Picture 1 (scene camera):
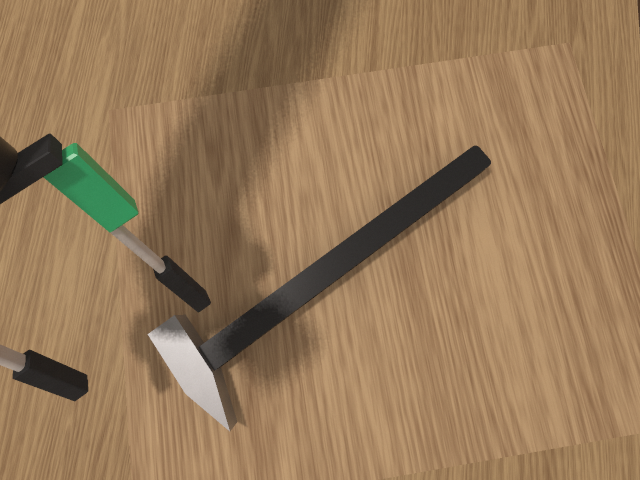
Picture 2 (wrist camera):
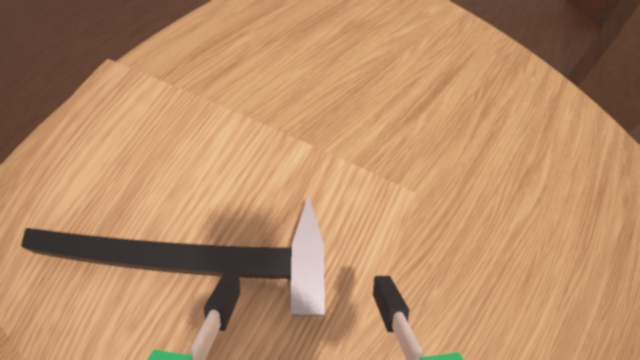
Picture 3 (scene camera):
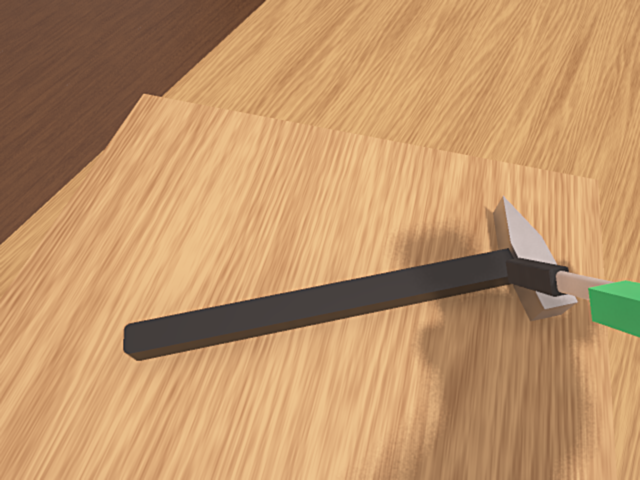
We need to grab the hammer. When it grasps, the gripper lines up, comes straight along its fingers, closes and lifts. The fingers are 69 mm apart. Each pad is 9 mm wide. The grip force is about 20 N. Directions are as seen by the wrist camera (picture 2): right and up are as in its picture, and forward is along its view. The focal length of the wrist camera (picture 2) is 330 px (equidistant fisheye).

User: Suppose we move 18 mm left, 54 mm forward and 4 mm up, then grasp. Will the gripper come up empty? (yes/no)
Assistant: yes

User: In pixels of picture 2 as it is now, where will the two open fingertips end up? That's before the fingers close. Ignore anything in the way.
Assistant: (232, 253) and (334, 256)

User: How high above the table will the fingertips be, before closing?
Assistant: 15 mm
